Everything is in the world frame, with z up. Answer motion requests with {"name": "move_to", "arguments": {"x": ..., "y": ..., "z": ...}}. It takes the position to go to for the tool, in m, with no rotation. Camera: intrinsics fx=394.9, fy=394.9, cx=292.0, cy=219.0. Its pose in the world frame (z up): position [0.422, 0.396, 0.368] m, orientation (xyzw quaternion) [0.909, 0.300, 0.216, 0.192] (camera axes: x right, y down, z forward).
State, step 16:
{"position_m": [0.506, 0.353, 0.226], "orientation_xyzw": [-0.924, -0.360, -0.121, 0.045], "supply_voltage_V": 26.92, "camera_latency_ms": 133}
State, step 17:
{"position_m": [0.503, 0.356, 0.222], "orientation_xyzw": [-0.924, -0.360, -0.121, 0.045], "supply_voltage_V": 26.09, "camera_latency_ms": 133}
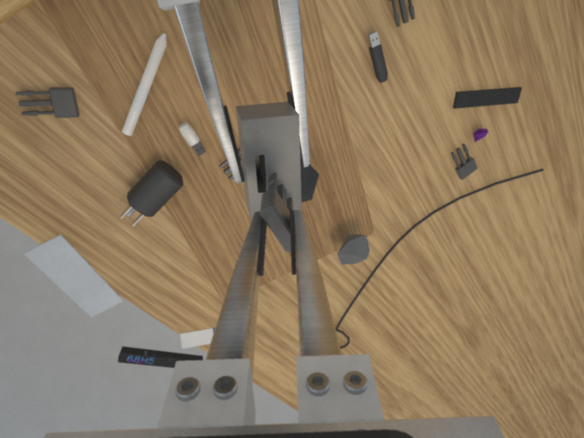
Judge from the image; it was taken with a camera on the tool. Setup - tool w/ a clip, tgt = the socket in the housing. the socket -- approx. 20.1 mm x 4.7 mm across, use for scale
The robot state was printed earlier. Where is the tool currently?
[0.503, 0.356, 0.222]

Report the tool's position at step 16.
[0.506, 0.353, 0.226]

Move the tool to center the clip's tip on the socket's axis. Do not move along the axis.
{"name": "move_to", "arguments": {"x": 0.491, "y": 0.356, "z": 0.221}}
